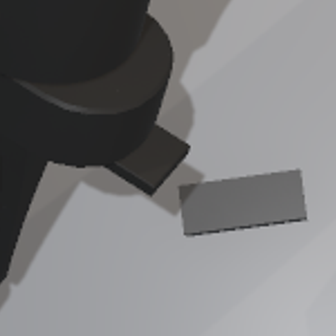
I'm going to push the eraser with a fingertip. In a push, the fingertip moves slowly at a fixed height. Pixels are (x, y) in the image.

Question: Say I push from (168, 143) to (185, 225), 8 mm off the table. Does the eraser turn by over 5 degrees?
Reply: Yes.
